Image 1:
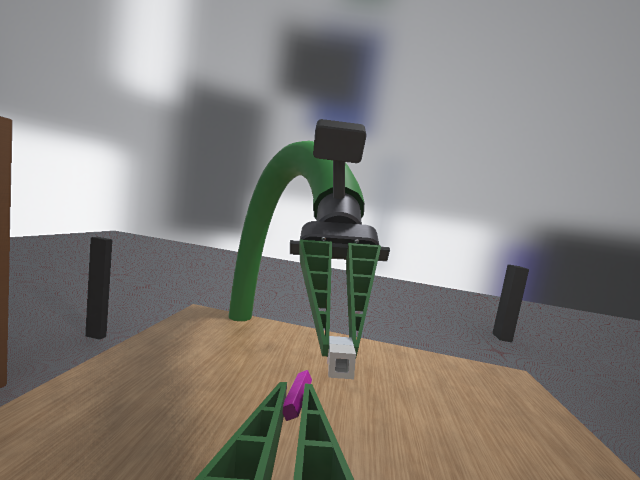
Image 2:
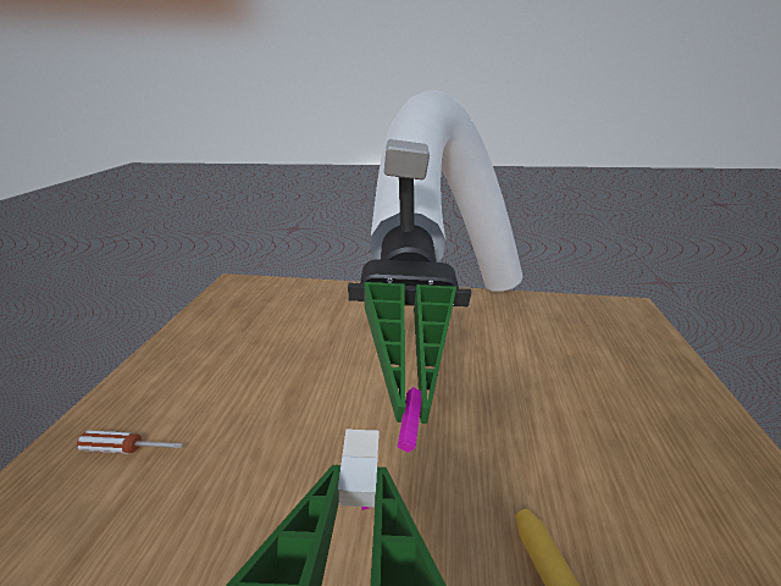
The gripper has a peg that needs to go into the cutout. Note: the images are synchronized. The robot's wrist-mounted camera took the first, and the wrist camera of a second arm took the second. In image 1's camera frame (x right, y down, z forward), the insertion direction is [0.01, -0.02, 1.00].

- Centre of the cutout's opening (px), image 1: [342, 365]
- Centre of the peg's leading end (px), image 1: [305, 376]
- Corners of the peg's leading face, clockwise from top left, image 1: [297, 373], [307, 369], [312, 380], [302, 384]
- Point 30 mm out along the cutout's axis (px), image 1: [346, 392]
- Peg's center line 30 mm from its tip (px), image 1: [292, 405]
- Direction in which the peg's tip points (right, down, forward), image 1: [0.17, -0.02, 0.99]
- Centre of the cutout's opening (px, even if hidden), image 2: [362, 438]
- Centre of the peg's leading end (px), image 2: [406, 447]
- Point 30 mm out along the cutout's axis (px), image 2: [367, 390]
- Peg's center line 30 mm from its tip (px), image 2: [413, 400]
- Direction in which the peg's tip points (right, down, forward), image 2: [-0.18, 0.59, -0.79]
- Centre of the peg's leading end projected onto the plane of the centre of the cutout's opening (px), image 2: [406, 449]
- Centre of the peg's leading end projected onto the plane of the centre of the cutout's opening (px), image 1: [305, 376]
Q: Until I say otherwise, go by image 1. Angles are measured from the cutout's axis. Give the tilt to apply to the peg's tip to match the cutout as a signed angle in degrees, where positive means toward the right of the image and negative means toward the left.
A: -9°
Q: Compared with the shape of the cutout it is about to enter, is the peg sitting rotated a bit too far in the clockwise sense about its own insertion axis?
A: No
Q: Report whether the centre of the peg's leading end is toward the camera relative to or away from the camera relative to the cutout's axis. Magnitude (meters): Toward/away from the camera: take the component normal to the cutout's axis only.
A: Away, 0.0067 m
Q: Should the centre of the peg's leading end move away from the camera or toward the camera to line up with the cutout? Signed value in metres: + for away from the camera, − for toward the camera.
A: -0.0067
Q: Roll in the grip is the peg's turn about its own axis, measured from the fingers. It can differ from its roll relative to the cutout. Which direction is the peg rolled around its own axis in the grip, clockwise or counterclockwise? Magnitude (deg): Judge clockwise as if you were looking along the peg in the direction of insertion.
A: Counterclockwise, 29°
